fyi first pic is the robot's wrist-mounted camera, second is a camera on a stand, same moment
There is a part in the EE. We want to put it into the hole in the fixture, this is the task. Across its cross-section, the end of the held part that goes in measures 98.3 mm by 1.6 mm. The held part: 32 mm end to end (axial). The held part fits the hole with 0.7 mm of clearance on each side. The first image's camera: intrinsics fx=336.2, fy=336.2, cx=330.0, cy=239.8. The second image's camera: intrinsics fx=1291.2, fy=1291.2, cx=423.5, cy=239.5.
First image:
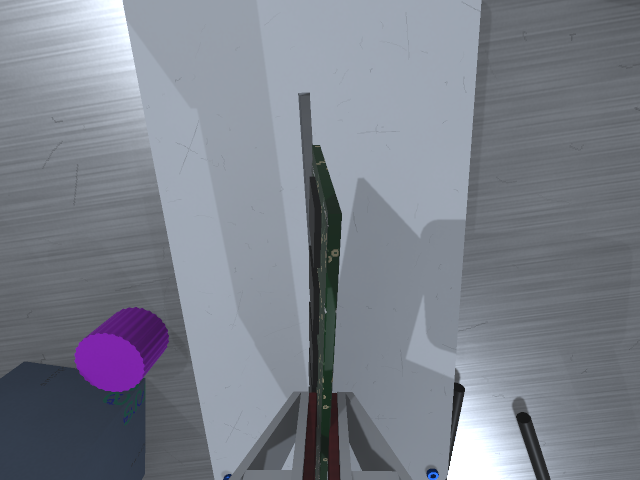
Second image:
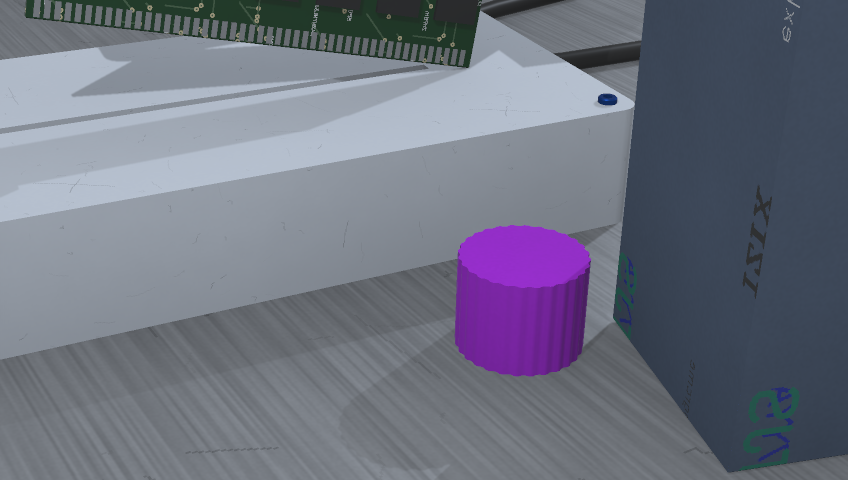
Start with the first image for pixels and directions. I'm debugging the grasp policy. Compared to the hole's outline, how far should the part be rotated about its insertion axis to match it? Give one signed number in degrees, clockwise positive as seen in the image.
-3.9°
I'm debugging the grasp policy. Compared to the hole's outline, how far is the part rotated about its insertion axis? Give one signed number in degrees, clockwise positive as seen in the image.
3.9°
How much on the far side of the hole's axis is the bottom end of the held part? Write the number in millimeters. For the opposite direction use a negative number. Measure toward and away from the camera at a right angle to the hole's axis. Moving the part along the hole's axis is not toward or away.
10
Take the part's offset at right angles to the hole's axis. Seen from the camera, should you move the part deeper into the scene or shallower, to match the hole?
Shallower
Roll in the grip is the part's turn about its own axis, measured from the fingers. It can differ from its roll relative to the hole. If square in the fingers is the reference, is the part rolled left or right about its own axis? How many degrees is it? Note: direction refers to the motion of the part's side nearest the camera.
right, 0.6°
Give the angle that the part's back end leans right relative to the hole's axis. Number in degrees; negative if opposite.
8.0
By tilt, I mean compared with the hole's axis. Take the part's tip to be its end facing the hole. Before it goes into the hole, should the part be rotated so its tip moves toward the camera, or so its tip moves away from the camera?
It should be rotated so its tip moves away from the camera.
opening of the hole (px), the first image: (315, 278)
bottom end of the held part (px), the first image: (313, 329)
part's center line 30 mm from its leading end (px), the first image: (323, 442)
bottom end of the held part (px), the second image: (263, 44)
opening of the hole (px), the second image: (218, 98)
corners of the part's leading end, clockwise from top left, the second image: (37, 18), (456, 65), (459, 67), (38, 19)
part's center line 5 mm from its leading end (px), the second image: (266, 21)
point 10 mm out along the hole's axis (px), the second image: (216, 53)
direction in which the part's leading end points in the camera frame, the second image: [-0.18, 0.94, 0.28]
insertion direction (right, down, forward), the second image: [-0.02, 0.89, 0.46]
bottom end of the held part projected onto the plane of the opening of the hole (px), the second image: (265, 92)
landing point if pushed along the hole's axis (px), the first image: (315, 309)
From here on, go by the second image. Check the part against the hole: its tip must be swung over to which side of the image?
Right
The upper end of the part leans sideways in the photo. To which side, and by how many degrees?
Right, 10.5°
